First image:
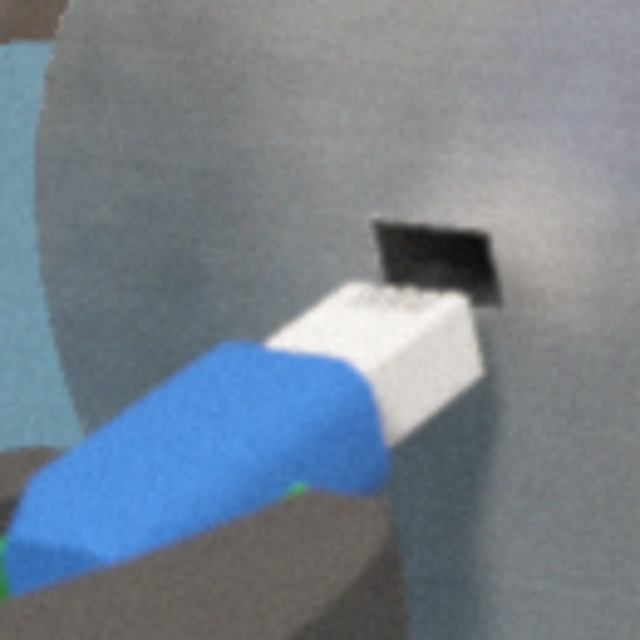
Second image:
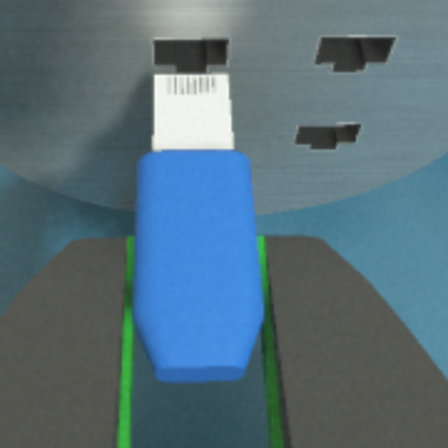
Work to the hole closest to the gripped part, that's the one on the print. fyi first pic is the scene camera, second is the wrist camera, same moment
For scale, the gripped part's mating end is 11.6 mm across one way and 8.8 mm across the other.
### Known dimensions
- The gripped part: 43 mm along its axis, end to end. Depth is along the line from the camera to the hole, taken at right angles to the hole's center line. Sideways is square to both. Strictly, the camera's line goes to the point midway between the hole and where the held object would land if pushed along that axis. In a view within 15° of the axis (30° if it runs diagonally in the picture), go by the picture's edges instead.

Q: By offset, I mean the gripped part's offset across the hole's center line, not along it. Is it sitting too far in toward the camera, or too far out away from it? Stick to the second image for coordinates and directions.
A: Too far out away from it
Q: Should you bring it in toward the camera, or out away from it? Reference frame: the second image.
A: In toward the camera
